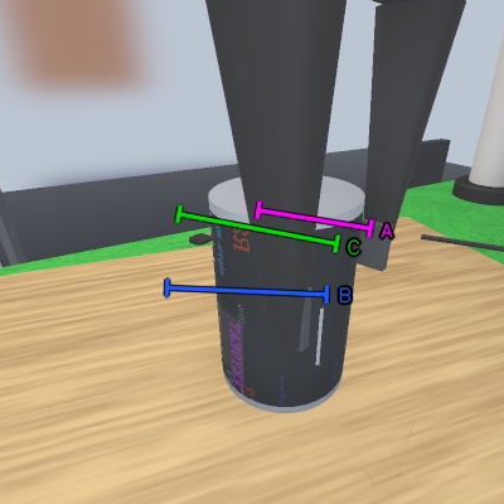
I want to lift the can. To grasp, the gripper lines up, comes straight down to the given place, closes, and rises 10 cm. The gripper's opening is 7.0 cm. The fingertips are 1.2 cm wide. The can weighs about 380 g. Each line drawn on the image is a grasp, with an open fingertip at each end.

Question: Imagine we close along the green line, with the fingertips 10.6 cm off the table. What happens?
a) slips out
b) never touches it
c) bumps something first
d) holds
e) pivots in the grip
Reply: a
